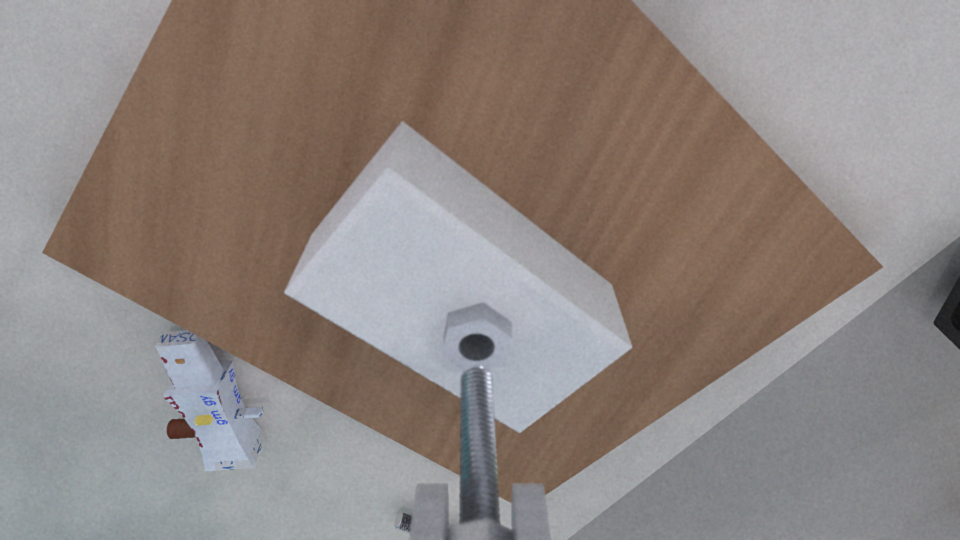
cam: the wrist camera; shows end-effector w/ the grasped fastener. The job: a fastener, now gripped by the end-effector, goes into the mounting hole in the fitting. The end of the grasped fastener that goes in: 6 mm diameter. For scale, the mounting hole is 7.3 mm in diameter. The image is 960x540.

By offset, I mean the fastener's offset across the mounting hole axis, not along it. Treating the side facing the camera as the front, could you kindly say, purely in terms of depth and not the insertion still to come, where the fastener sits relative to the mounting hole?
In front of it
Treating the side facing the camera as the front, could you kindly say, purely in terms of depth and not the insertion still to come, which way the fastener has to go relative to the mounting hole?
Toward the back
